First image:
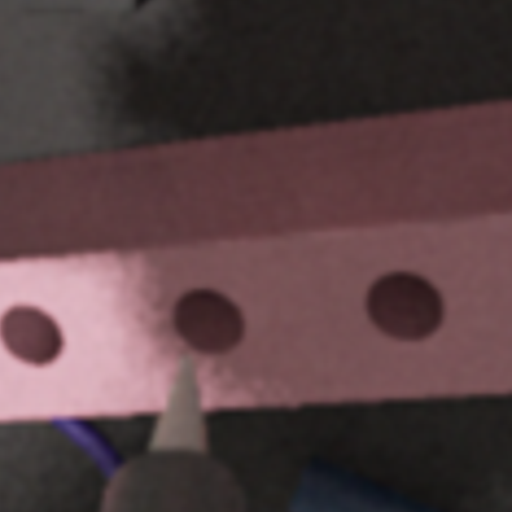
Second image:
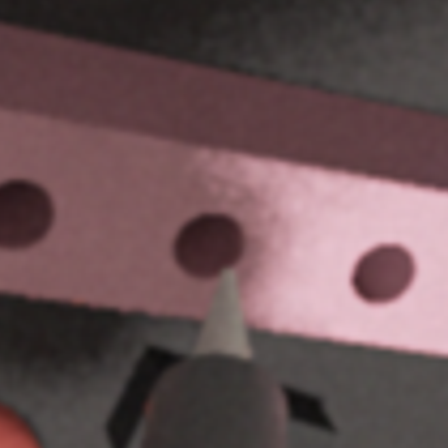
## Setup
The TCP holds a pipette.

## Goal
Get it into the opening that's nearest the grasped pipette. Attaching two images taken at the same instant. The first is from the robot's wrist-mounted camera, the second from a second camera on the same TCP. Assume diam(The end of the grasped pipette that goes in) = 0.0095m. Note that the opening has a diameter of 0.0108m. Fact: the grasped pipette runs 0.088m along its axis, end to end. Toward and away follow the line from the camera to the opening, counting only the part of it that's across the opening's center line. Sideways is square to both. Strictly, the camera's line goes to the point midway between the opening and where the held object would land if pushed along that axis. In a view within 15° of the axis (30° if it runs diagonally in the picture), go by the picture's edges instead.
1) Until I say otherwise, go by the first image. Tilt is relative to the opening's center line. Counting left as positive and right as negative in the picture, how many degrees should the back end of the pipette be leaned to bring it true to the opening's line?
11°
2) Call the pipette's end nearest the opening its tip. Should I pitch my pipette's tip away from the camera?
No.
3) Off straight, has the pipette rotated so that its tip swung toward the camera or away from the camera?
Away from the camera
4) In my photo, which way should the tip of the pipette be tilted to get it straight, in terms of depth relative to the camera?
Toward the camera
